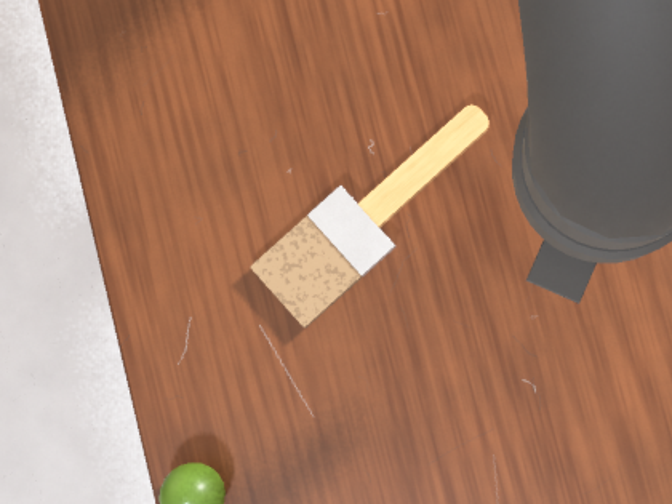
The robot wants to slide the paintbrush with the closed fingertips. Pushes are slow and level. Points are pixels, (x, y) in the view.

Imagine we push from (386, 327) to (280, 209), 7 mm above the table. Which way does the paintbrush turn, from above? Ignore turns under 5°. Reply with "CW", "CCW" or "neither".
CW
